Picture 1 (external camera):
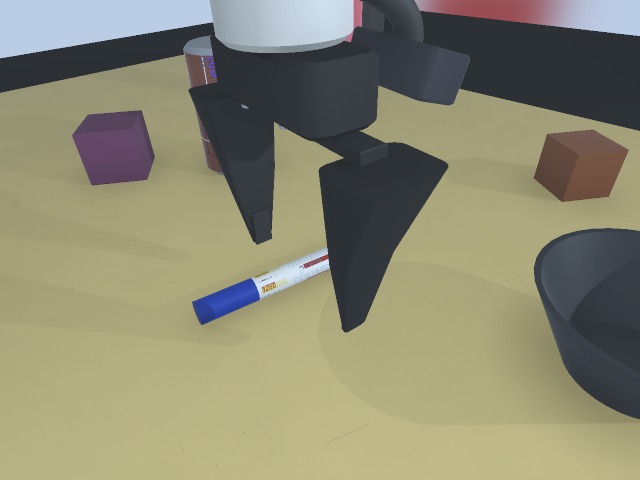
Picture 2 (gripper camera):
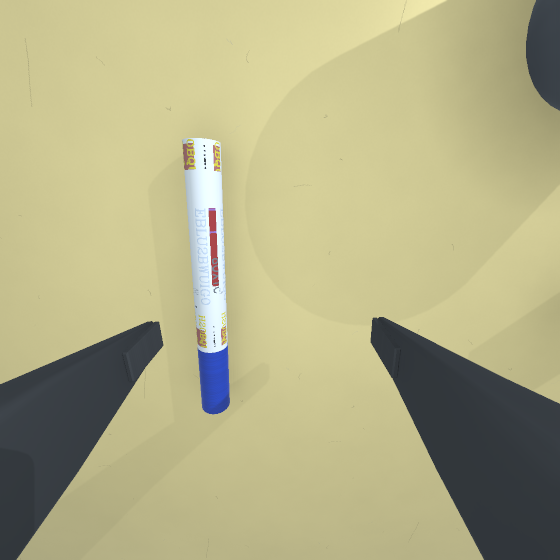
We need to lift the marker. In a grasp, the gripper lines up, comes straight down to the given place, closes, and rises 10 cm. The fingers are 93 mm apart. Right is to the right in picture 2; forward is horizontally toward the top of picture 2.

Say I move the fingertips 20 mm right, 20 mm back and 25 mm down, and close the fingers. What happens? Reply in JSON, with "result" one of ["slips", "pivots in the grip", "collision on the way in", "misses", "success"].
{"result": "collision on the way in"}

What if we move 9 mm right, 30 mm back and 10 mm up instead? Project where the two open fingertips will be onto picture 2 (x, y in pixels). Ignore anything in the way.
(181, 405) and (392, 403)

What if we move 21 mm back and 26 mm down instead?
(187, 343) and (352, 341)
